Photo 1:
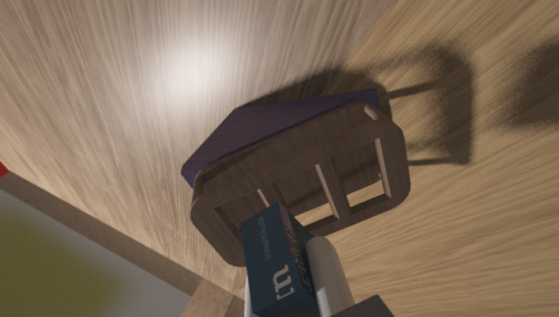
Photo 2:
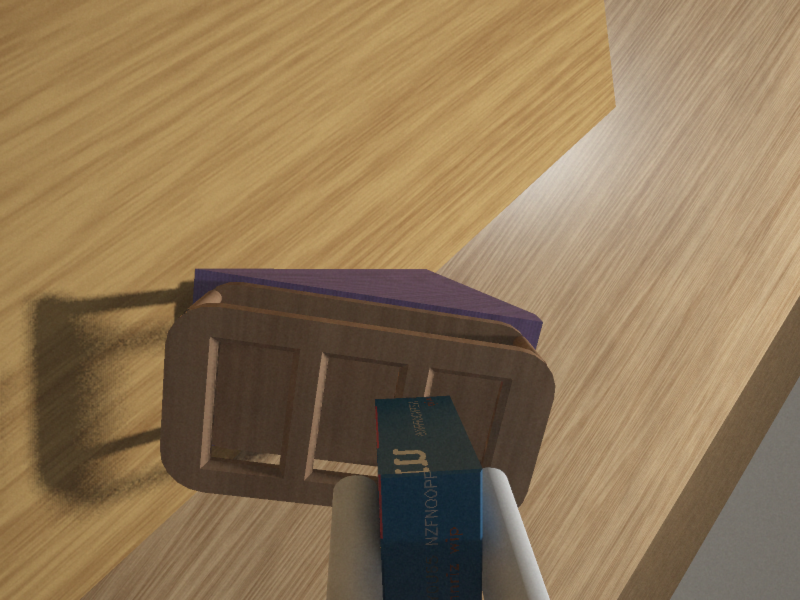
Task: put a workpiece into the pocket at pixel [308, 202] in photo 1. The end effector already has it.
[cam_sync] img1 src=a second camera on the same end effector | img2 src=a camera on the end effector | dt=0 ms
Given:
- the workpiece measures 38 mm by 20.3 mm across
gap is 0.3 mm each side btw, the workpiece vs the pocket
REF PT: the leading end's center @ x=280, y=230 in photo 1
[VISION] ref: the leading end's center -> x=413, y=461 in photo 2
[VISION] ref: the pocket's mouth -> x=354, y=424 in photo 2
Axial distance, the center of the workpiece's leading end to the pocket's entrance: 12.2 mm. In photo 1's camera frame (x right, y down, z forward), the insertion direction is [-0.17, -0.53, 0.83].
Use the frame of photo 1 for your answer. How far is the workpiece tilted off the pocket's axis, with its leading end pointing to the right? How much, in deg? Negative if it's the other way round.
-1
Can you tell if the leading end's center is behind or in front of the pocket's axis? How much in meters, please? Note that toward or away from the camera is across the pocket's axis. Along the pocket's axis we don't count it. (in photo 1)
Behind, 0.0001 m
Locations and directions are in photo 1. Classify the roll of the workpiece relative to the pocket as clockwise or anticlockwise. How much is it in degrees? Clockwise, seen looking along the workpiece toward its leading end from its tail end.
Anticlockwise, 11 degrees
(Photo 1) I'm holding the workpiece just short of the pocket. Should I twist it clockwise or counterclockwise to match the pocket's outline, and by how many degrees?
Clockwise, 11 degrees.
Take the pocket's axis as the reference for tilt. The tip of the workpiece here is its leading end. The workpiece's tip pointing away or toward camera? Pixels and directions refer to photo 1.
toward
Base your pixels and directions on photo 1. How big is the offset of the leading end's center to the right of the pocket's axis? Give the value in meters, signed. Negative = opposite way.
-0.0174
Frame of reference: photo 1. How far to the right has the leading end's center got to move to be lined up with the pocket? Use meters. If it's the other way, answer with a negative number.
0.0174
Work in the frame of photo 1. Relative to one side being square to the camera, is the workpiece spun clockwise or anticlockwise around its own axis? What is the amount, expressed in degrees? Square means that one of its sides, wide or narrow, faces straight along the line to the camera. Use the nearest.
Anticlockwise, 22 degrees
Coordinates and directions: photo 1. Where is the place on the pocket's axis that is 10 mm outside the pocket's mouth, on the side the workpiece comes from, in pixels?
x=313, y=216
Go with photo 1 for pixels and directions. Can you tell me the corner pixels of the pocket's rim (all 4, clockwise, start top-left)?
x=276, y=184, x=315, y=168, x=335, y=218, x=301, y=232
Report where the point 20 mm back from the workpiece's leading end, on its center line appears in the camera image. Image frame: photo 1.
x=290, y=267
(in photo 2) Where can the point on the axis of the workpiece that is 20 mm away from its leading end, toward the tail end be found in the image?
x=421, y=503
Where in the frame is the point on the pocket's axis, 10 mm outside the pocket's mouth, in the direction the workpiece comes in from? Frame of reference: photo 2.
x=353, y=443
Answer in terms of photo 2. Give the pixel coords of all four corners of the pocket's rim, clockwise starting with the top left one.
x=328, y=359, x=400, y=369, x=379, y=484, x=311, y=476
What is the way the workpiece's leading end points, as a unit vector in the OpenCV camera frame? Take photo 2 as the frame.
[-0.07, -0.17, 0.98]
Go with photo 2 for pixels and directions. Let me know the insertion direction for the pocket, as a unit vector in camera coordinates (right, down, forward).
[-0.05, -0.28, 0.96]
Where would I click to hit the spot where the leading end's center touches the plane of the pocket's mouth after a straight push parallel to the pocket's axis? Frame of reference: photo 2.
x=410, y=438
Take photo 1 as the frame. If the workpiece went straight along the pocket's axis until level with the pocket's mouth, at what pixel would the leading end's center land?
x=276, y=212
